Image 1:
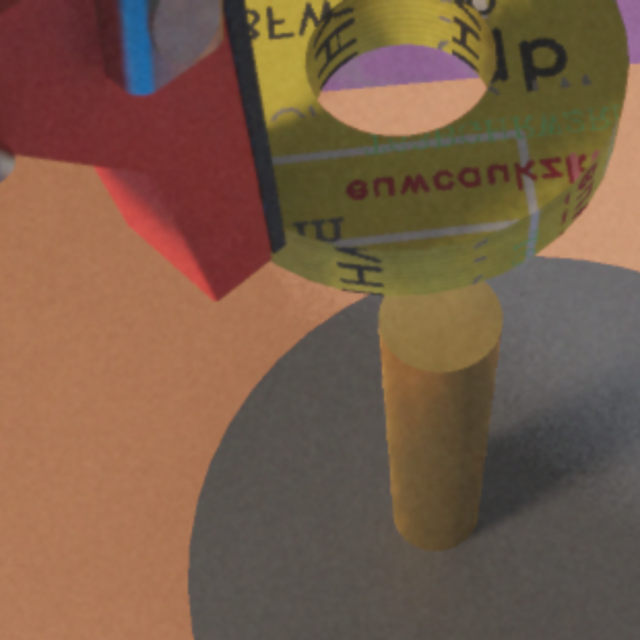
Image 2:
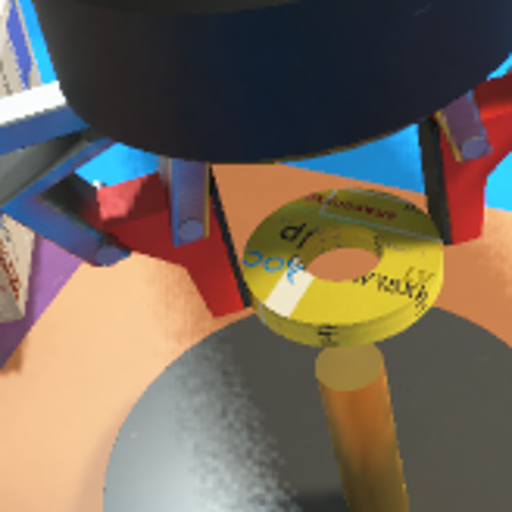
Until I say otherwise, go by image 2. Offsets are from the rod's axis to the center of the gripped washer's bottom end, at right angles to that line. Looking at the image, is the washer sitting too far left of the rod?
No

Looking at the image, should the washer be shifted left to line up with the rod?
Yes

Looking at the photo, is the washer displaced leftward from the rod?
No

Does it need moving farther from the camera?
Yes.

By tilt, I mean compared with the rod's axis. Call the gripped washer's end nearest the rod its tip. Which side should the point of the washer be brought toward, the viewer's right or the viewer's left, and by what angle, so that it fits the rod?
The viewer's right, 2°

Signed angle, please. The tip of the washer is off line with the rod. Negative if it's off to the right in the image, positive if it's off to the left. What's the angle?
2°

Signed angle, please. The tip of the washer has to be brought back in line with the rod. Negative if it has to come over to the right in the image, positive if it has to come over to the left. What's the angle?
-2°
